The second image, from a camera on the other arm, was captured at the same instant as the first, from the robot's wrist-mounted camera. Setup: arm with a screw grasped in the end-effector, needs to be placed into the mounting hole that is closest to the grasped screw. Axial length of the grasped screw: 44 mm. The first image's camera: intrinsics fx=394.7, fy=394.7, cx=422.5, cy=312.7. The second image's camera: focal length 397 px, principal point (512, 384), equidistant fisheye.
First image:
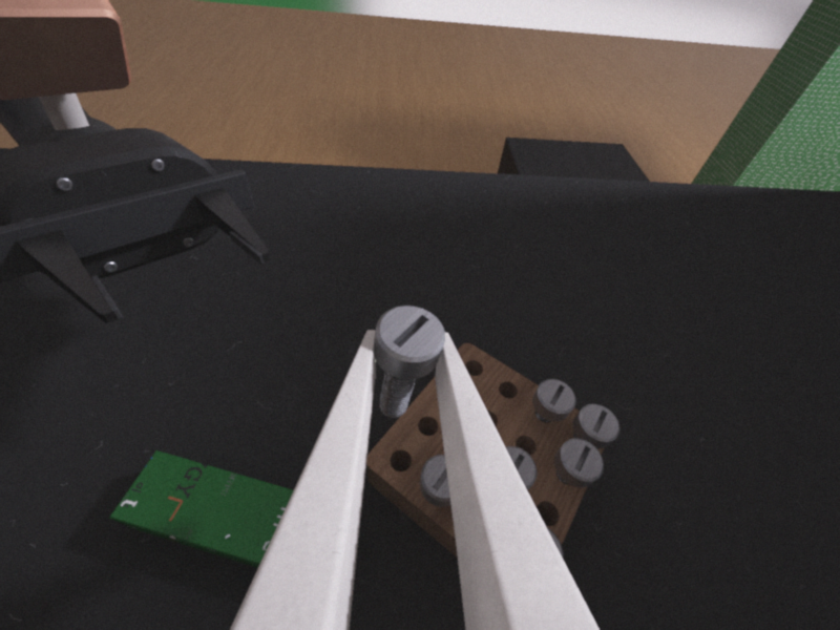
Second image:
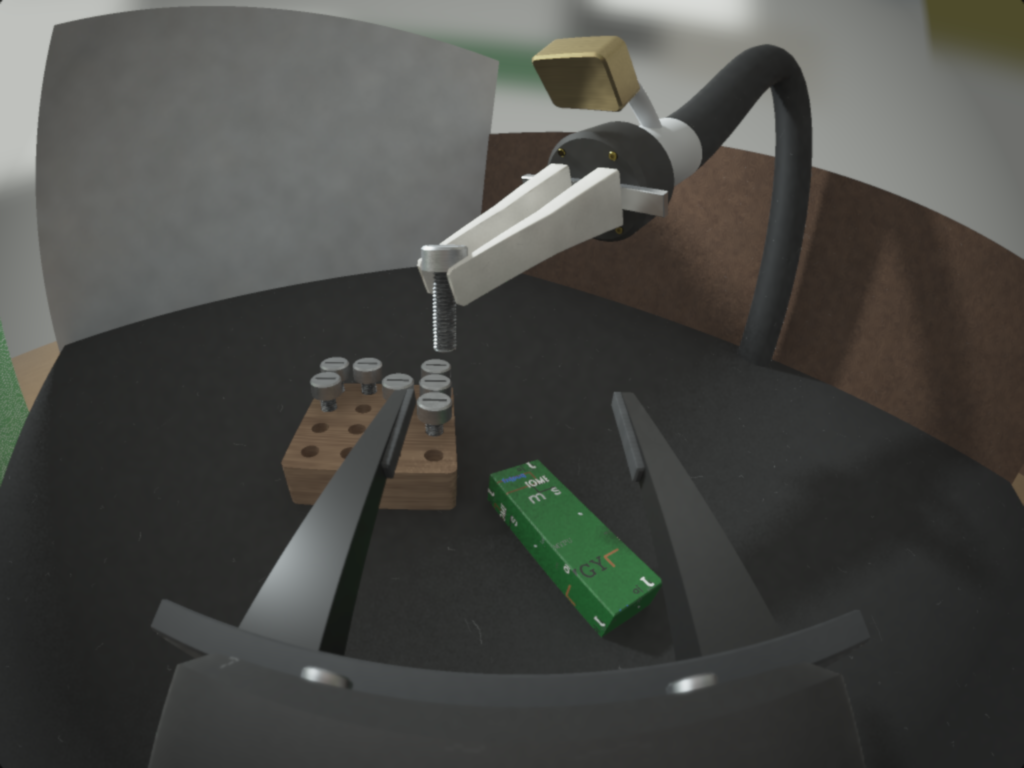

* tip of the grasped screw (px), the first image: (393, 405)
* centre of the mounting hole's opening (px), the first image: (400, 460)
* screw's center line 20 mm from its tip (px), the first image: (400, 376)
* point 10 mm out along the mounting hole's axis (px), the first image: (401, 452)
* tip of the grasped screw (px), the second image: (445, 349)
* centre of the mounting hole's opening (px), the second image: (434, 455)
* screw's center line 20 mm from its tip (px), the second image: (444, 303)
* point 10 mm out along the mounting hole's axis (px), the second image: (433, 439)
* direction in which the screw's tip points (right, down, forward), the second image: [-0.04, 0.92, 0.39]
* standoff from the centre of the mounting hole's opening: 59.7 mm
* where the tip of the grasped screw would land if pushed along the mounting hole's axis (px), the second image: (442, 458)
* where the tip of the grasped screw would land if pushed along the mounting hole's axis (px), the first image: (390, 464)

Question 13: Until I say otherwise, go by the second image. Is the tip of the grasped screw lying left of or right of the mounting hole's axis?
right

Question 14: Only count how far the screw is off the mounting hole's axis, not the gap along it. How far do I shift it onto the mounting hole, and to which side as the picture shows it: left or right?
4.4 mm to the left

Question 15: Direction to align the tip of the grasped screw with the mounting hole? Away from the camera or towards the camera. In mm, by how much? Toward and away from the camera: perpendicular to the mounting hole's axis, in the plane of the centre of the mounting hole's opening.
2.6 mm away

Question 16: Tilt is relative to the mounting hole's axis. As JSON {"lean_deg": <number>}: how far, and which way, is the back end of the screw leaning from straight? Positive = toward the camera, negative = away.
{"lean_deg": -4}

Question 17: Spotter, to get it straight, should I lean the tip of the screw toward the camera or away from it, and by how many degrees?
Away from the camera, 4°

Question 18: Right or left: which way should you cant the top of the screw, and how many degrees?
Right, 3 degrees

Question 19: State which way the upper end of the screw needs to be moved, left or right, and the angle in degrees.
Right, 3 degrees
